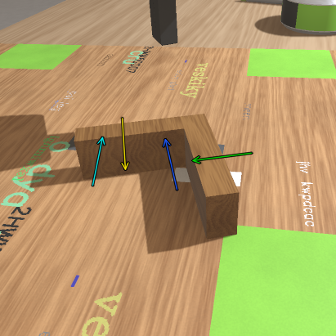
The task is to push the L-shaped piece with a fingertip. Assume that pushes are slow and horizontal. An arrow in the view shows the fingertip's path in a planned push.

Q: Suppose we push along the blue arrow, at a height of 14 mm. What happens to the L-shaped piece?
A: It slides along with almost no turn.
